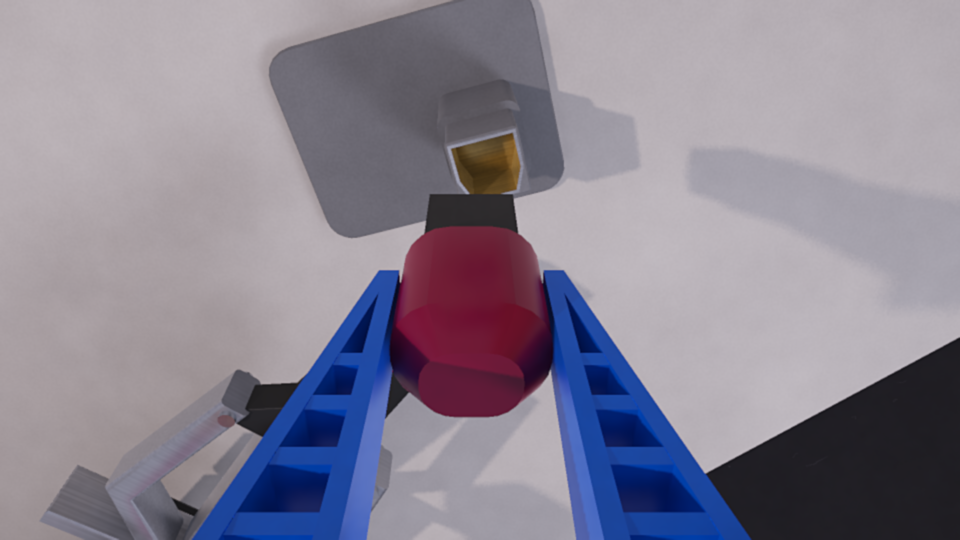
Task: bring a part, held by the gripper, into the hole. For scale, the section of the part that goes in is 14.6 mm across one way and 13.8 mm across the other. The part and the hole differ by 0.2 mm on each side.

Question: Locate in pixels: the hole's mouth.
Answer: [488, 168]

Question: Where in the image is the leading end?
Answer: [471, 228]

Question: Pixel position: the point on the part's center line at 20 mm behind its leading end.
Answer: [471, 287]

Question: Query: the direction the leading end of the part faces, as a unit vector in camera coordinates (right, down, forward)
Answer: [0.00, -0.50, 0.86]

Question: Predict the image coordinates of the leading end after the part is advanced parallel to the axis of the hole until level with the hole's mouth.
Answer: [466, 156]

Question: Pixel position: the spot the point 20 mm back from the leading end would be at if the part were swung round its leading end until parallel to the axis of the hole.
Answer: [475, 284]

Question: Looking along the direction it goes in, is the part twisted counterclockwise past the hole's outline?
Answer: No.

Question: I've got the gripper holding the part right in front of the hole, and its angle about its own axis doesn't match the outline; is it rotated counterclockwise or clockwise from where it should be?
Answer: It's rotated 14.5° clockwise from where it should be.

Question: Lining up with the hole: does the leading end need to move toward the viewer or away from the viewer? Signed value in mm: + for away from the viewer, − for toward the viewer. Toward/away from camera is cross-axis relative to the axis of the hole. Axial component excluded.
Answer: +4

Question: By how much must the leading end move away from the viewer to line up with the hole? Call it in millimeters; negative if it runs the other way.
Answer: +4

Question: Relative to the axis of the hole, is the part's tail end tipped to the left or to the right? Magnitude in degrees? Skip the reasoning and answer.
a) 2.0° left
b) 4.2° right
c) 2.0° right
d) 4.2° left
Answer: a

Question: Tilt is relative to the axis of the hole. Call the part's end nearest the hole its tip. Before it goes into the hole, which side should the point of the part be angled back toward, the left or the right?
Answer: It should be angled back toward the left.

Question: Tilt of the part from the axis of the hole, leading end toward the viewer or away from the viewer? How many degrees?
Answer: 1.4° toward

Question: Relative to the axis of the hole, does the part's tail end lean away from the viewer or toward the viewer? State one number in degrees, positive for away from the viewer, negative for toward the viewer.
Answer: +1.4
